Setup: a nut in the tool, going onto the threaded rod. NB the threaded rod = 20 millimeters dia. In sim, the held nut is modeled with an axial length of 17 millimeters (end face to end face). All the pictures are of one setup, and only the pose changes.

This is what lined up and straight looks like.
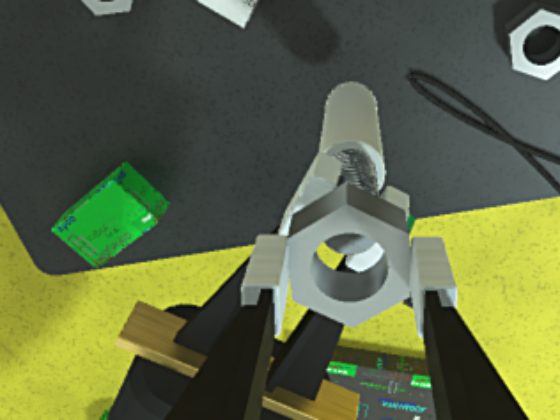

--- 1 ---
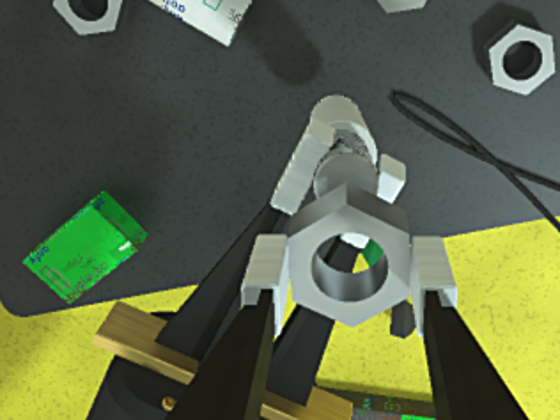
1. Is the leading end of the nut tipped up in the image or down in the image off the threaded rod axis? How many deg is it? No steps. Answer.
up, 8 degrees
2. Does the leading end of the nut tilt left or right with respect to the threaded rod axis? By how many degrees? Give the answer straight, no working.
right, 3 degrees

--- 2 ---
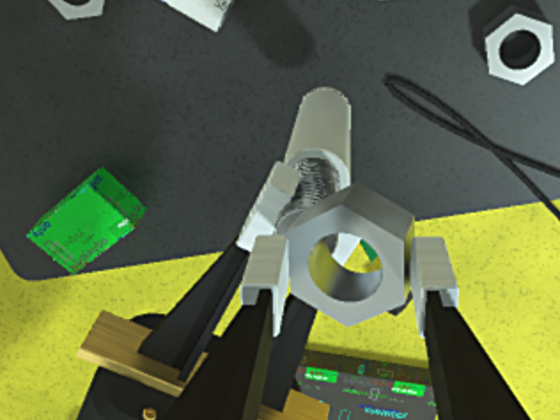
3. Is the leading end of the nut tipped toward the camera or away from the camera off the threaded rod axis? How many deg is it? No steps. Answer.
toward, 2 degrees
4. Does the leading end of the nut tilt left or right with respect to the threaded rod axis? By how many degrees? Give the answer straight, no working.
right, 14 degrees

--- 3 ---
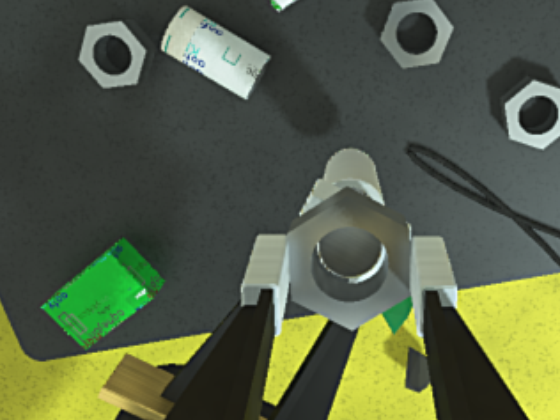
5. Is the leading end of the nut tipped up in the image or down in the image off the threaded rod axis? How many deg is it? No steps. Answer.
0 degrees
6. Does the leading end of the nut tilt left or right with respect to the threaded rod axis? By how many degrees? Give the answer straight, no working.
0 degrees

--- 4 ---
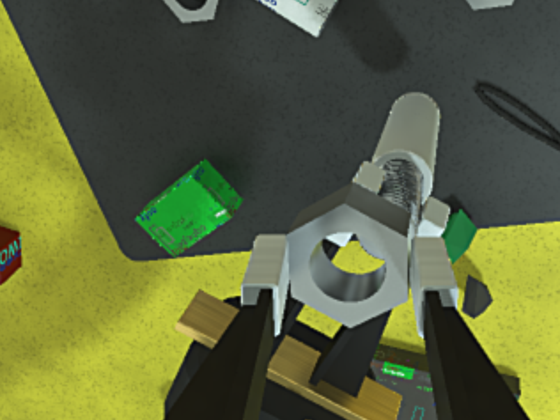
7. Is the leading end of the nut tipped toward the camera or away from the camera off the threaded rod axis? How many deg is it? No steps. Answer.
0 degrees
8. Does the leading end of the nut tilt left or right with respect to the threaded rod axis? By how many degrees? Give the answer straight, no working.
0 degrees

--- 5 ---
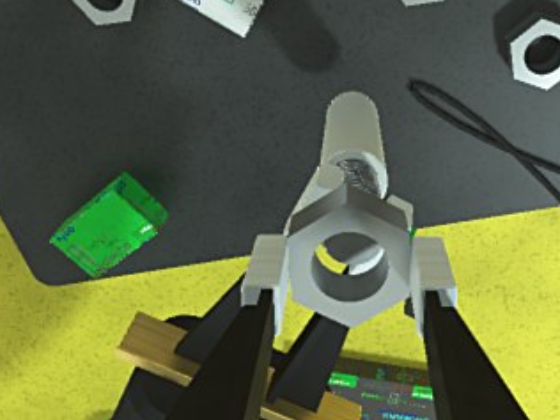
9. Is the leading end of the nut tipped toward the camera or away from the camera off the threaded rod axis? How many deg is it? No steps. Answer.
away, 1 degree
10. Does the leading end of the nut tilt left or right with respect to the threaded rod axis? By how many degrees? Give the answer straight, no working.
0 degrees
